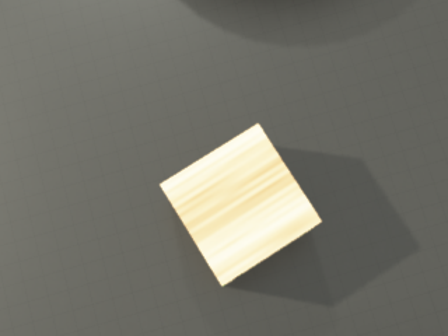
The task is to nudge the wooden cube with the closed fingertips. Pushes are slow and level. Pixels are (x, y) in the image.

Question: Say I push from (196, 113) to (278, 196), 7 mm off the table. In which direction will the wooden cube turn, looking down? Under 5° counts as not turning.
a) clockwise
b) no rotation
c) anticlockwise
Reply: a
